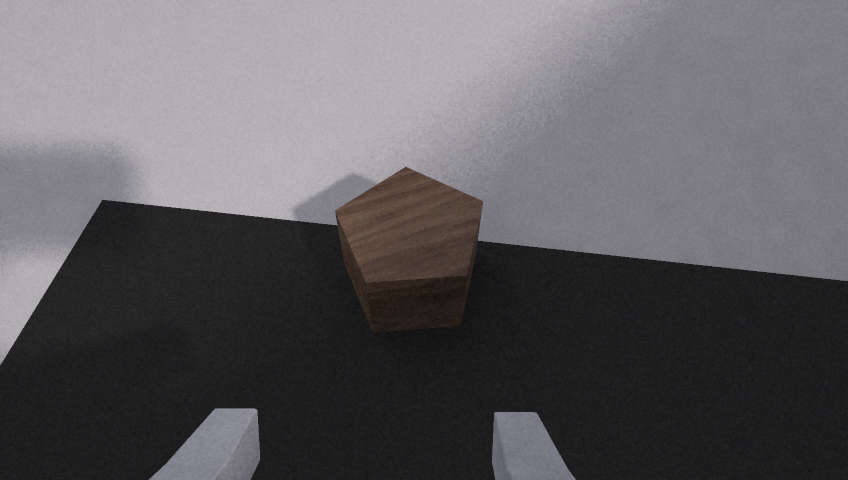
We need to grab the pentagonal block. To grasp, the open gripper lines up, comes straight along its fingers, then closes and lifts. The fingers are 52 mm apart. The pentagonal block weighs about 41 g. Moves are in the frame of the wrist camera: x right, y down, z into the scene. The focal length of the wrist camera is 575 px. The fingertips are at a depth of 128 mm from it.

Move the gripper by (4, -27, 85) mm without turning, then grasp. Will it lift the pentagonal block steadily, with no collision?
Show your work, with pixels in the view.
Open fingertips: (336, 283) and (476, 284)
Their height above the table: 16 mm
Way in: clear.
The fingers overlap it by 21 mm from their tips.
Width at the pads: 42 mm
Once gripped, the pads press on it about 20° from head-on.
Weight: about 41 g
Center of mass: (411, 253)
The pads can hold that.
Answer: Yes

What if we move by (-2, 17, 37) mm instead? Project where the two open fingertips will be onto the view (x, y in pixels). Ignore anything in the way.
(289, 450) and (471, 452)
